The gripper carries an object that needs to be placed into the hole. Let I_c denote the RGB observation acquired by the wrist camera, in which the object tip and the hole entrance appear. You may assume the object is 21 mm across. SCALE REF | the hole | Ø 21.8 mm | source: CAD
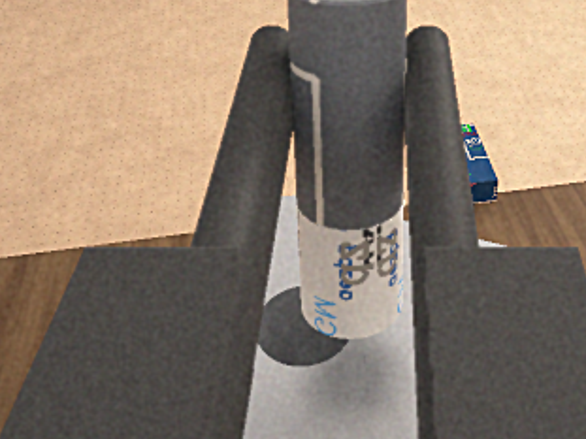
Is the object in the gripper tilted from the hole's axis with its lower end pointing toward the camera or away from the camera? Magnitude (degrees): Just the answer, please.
toward, 8°

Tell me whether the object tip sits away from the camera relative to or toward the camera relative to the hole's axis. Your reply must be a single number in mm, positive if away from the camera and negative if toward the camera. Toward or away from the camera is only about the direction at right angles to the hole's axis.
-5.6
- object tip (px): (351, 303)
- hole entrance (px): (304, 323)
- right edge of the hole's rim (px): (353, 319)
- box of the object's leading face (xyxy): [301, 270, 401, 340]
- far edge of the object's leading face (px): (348, 270)
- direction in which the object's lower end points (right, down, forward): [0.00, 0.92, 0.38]
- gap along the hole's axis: 11.9 mm
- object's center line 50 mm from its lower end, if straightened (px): (346, 107)
